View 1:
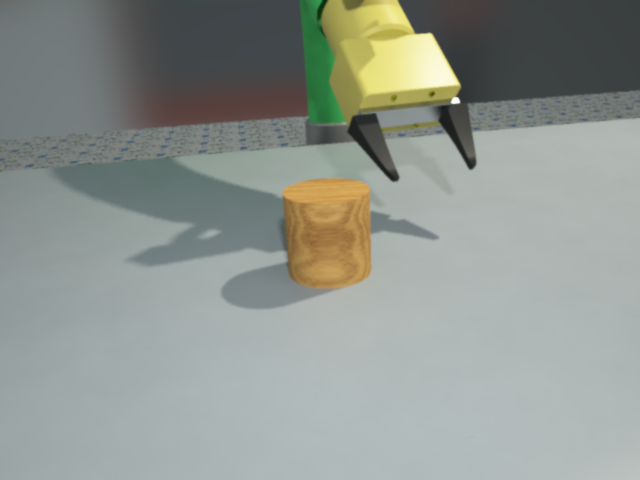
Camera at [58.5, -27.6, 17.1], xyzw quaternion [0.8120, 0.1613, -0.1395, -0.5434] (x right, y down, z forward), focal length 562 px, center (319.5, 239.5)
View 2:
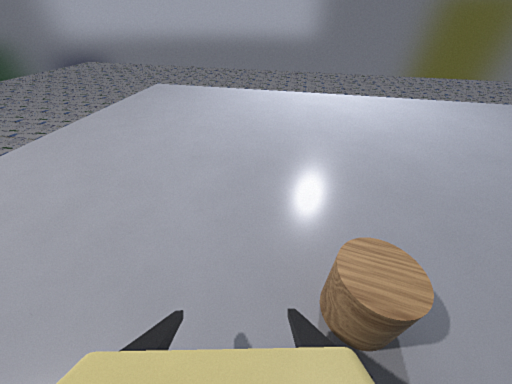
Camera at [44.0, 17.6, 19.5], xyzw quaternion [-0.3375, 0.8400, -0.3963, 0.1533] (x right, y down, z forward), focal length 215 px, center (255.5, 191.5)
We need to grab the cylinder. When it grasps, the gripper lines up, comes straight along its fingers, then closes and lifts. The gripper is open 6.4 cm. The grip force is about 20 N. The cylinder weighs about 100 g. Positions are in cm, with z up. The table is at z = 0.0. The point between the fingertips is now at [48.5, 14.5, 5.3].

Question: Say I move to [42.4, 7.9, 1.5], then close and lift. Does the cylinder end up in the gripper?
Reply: No.

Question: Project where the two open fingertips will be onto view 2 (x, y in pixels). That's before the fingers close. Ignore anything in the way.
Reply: [316, 326] and [400, 325]

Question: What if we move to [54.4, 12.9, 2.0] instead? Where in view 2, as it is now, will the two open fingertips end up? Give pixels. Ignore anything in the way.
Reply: [170, 267] and [242, 266]

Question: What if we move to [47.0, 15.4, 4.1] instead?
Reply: [188, 353] and [297, 351]

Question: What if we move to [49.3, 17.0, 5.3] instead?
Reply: [137, 339] and [250, 337]

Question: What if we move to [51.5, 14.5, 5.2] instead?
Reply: [160, 282] and [253, 281]

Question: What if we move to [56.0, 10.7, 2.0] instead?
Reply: [182, 242] and [246, 241]

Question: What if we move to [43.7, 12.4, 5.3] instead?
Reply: [264, 350] and [379, 347]
